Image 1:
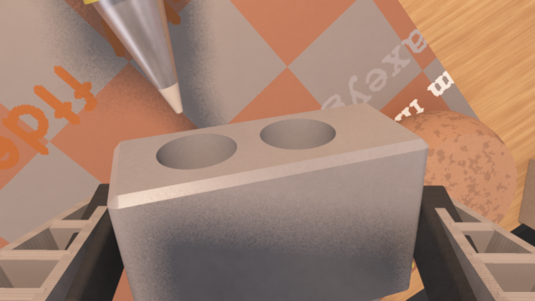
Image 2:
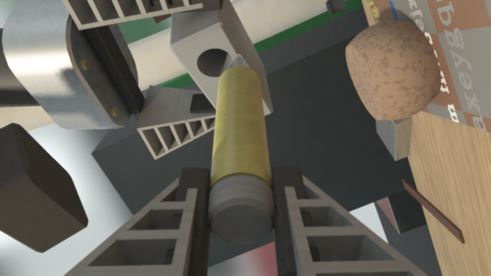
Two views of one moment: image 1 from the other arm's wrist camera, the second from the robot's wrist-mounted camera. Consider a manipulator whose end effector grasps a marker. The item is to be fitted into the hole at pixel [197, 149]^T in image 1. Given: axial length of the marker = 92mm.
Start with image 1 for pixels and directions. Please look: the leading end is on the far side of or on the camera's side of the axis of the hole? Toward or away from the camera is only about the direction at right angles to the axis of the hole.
Far side
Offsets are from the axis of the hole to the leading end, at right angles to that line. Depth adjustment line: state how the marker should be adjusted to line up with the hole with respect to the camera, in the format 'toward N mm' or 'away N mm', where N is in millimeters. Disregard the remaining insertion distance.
toward 12.1 mm
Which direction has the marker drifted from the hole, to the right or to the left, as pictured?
It has drifted to the left.
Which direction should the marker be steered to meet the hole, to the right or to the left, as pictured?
It should be steered to the right.
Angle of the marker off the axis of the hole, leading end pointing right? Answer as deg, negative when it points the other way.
14.1
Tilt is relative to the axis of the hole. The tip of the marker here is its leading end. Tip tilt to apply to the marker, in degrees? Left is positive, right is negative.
+14.1°
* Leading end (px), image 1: x=179, y=111
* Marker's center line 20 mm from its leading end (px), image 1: x=139, y=22
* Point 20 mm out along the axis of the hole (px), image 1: x=182, y=48
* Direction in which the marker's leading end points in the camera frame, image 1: [0.29, 0.83, 0.47]
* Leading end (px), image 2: x=239, y=55
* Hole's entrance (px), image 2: x=214, y=63
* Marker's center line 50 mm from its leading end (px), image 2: x=240, y=121
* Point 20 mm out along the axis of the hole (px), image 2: x=217, y=94
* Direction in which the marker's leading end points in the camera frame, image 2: [-0.02, -0.60, 0.80]
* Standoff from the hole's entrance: 4.1 mm
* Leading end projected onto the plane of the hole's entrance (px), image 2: x=238, y=49
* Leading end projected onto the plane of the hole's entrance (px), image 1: x=182, y=128
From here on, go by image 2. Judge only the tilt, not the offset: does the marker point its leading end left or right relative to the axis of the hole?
Right
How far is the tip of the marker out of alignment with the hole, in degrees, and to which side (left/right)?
3.9 degrees, right
